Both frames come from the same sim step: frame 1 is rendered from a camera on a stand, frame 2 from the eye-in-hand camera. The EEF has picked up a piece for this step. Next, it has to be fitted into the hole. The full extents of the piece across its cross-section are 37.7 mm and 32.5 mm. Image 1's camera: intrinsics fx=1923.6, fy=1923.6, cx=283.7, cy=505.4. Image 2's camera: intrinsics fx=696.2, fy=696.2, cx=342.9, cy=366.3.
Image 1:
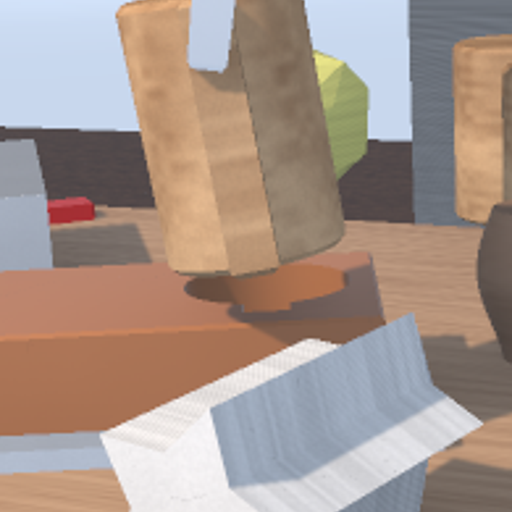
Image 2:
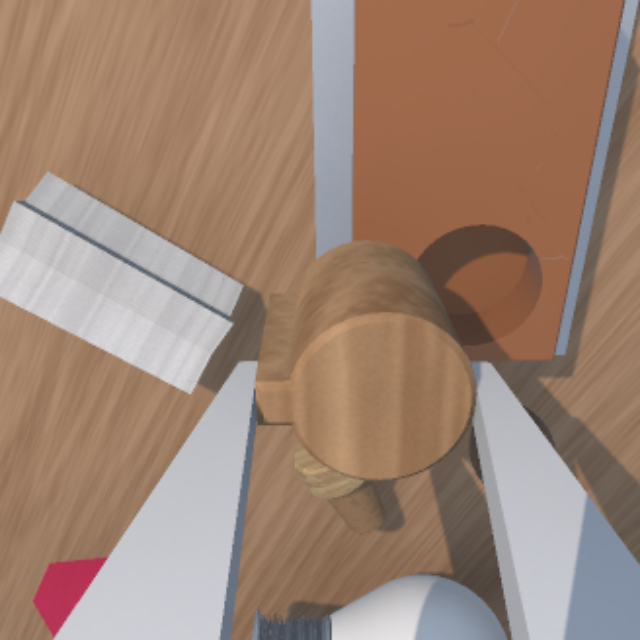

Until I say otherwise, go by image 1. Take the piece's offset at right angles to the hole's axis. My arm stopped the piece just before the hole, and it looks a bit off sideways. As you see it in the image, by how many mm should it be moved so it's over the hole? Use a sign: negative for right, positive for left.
-1 mm
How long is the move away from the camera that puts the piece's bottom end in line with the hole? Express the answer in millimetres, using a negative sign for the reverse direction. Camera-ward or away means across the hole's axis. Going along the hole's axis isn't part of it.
27
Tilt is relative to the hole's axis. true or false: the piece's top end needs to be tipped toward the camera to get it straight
true
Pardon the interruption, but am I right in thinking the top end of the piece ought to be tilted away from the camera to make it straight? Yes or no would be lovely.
No
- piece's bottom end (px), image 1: (258, 254)
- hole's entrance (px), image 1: (267, 283)
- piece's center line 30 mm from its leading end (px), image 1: (225, 87)
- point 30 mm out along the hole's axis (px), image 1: (258, 128)
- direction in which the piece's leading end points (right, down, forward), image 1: [0.19, 0.93, 0.31]
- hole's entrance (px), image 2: (474, 288)
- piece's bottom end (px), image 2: (364, 308)
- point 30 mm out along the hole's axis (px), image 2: (497, 352)
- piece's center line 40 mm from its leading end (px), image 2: (379, 386)
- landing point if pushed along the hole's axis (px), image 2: (363, 284)
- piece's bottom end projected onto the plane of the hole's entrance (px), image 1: (262, 319)
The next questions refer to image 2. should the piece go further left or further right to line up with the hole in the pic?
further right
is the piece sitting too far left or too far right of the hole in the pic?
too far left
